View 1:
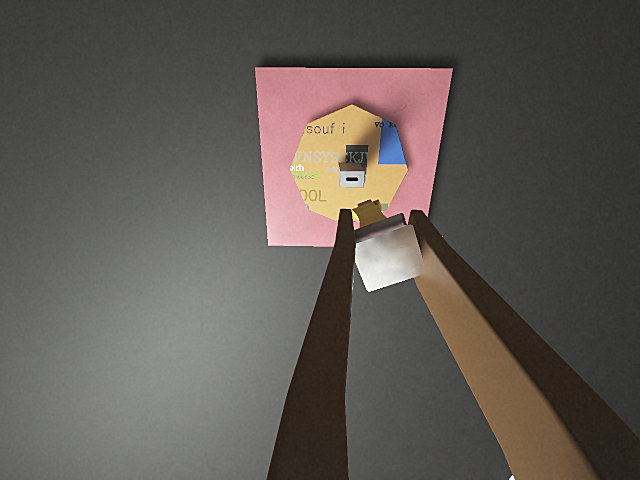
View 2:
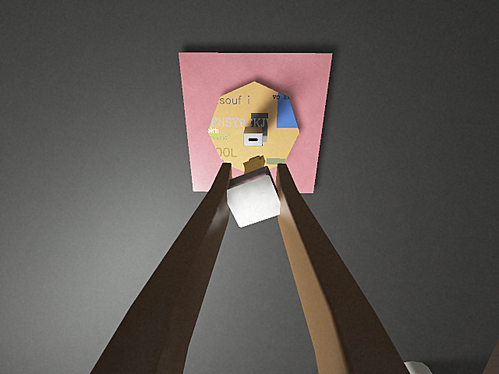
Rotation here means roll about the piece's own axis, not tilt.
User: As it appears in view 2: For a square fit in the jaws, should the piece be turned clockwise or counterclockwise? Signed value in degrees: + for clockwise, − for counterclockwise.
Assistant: +23
